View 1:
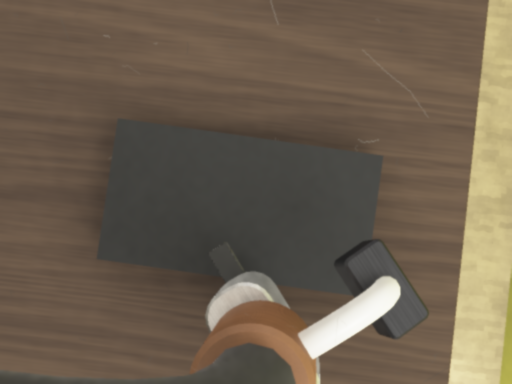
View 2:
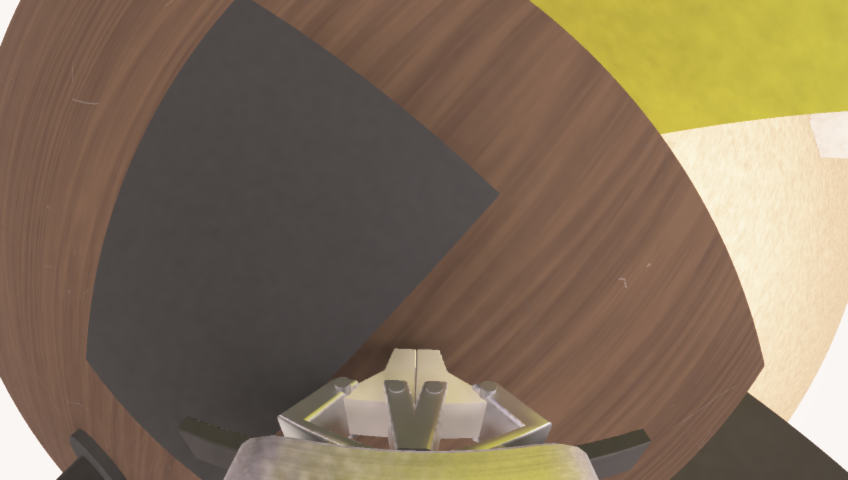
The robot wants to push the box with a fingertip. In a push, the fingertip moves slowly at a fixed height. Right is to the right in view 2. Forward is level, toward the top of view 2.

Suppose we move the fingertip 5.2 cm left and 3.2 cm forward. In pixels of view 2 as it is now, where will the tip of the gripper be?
(264, 278)

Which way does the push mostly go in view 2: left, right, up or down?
left

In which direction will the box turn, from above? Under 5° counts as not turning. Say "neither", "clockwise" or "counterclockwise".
counterclockwise
